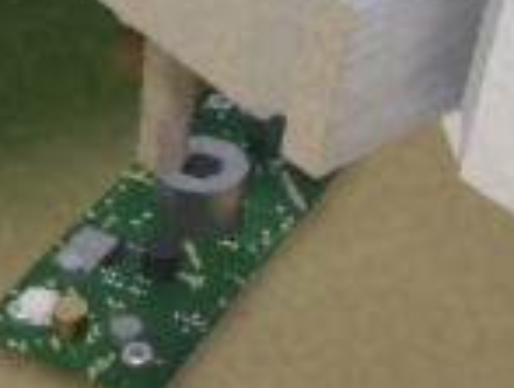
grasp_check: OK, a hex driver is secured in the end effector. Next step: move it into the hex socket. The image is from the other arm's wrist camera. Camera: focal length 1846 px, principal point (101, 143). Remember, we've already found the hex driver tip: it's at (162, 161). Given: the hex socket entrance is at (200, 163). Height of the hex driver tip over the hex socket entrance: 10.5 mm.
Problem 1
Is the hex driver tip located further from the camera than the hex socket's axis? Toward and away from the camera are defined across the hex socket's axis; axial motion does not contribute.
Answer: No

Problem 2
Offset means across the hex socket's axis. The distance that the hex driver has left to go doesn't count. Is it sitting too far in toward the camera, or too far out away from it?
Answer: Too far in toward the camera

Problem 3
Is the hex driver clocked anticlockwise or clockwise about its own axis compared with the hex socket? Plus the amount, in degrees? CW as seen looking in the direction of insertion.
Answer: Hard to tell from this view: somewhere between 36 degrees clockwise and 6 degrees clockwise. I'd look again from closer, or from another side.

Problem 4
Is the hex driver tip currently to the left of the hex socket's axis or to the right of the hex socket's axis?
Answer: Left

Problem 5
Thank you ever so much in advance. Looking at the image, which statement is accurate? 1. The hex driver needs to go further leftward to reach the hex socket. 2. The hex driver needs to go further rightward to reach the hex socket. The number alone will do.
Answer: 2

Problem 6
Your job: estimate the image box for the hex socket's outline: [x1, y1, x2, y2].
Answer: [178, 149, 222, 177]

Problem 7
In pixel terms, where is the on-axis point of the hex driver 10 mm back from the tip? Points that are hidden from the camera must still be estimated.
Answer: (167, 106)

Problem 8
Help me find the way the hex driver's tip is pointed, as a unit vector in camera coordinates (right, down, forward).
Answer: [-0.05, 0.83, 0.55]

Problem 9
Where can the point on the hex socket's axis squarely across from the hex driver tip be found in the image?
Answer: (203, 109)

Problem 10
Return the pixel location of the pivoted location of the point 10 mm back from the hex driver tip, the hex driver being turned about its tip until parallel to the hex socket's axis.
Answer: (164, 107)

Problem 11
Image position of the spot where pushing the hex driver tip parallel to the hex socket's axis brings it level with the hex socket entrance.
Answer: (160, 216)
